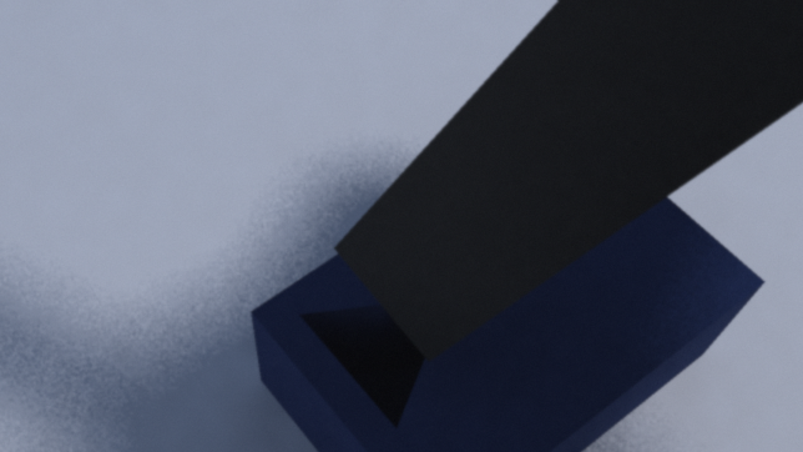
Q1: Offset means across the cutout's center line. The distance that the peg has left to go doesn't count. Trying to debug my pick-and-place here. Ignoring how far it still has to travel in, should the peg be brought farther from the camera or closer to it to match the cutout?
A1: Closer
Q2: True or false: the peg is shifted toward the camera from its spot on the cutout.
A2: False
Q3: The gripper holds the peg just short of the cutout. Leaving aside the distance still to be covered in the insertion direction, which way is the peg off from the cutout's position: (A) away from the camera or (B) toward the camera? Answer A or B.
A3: A
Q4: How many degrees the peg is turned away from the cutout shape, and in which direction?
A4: 7.1° counterclockwise
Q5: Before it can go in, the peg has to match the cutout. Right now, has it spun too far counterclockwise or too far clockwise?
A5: counterclockwise
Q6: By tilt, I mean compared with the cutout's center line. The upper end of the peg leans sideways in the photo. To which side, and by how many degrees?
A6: Right, 23.5°
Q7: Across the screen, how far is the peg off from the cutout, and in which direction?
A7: 2.1 mm to the right
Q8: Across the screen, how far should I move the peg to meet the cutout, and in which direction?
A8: 2.1 mm to the left
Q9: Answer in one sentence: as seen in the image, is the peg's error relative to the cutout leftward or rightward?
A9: Its error is rightward.
